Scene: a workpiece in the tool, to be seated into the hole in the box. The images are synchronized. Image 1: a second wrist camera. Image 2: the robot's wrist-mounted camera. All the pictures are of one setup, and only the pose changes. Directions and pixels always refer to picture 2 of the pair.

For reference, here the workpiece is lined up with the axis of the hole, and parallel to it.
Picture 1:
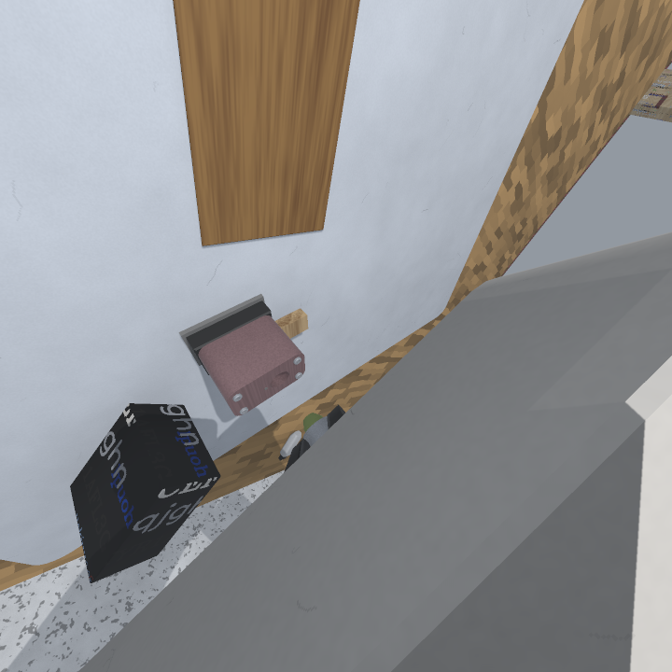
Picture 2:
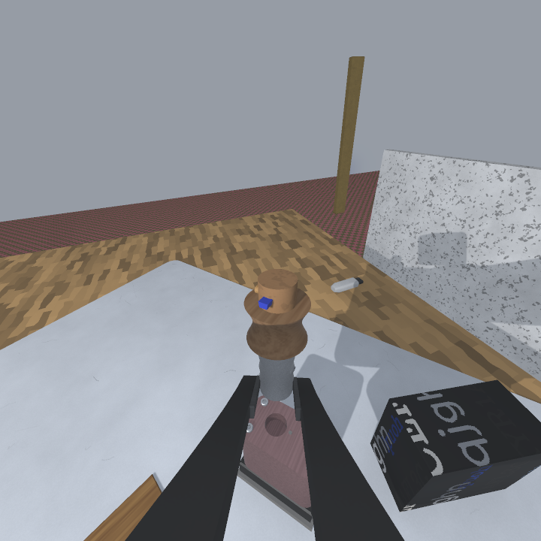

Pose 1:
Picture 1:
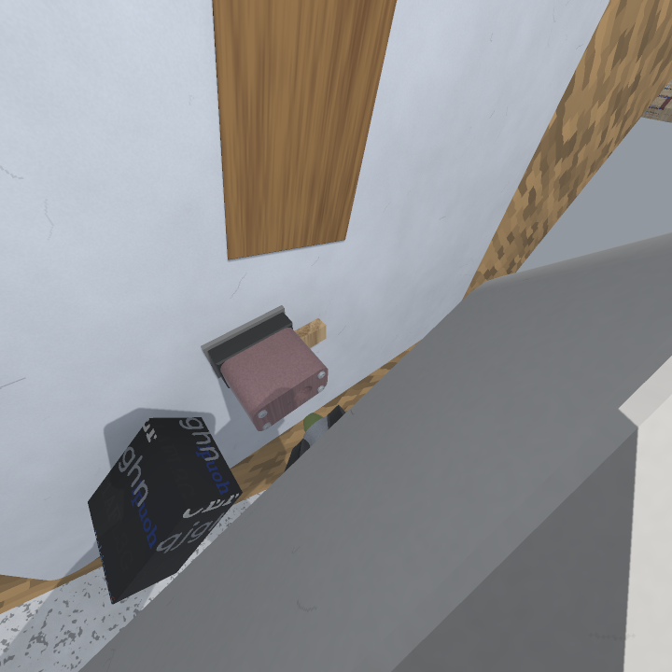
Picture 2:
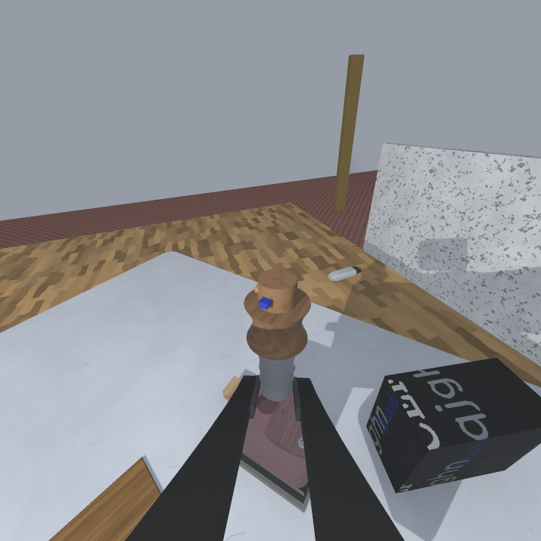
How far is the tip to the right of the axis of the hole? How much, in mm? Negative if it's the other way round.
4.6

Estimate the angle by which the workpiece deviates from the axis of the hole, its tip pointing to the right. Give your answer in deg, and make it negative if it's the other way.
0.0

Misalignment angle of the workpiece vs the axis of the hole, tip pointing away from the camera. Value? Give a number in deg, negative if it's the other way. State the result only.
0.0

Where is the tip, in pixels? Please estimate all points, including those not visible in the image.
(276, 393)

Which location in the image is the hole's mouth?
(267, 402)

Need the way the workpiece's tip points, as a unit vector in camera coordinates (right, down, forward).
[0.00, 0.87, 0.49]

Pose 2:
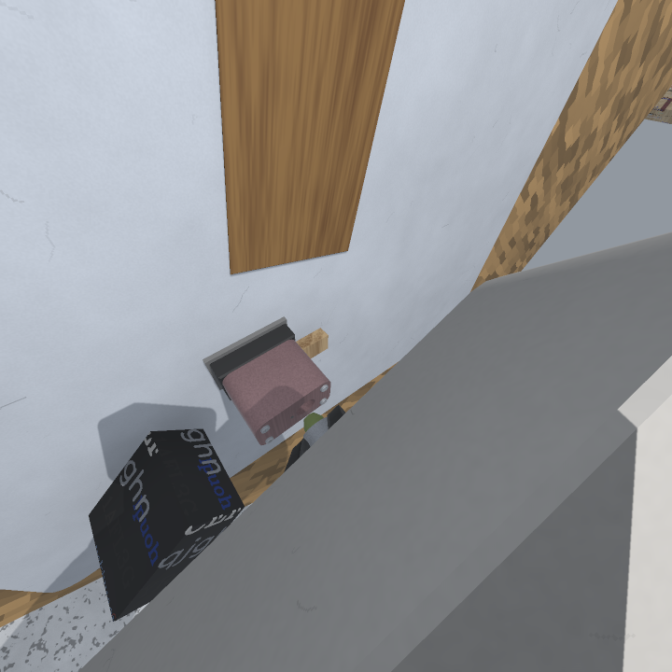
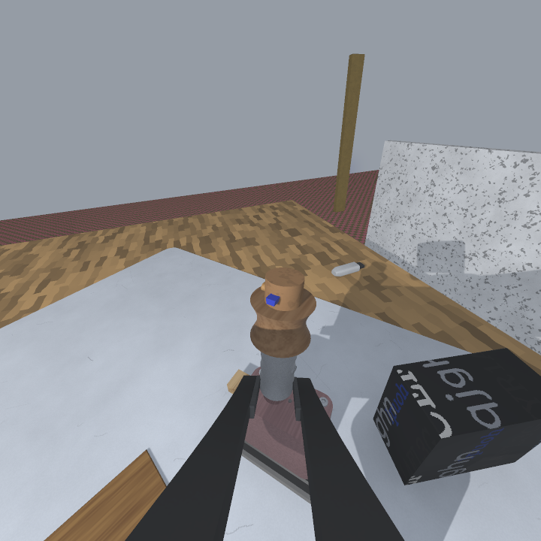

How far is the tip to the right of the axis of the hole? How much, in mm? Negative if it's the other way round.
0.3

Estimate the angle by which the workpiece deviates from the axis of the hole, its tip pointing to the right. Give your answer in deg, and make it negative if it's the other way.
-2.6

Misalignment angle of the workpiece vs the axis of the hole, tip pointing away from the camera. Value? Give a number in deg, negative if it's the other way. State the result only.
-1.4

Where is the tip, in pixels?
(275, 394)

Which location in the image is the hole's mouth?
(274, 393)

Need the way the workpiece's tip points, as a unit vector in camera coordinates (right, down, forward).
[-0.04, 0.89, 0.46]

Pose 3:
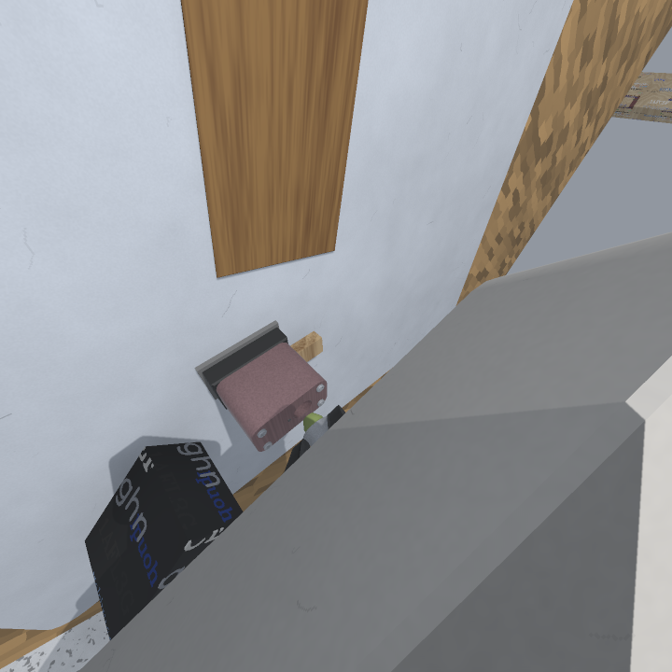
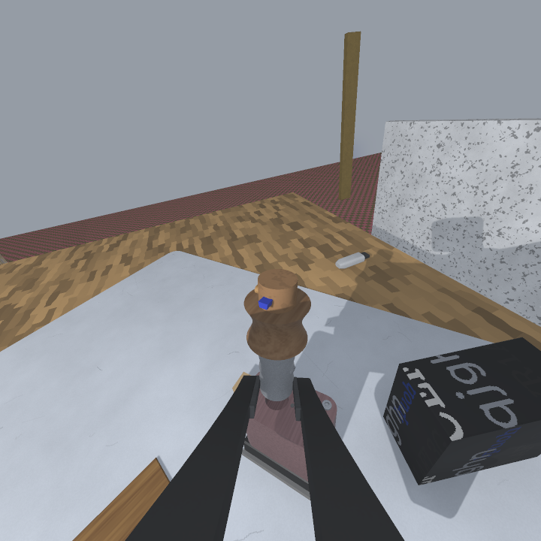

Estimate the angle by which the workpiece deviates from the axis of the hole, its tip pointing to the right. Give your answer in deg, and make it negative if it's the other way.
-4.9

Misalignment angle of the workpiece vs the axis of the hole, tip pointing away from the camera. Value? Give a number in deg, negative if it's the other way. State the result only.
-1.0

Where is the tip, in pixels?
(276, 393)

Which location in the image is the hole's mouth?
(276, 398)

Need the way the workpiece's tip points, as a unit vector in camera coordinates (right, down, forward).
[0.00, 0.87, 0.49]
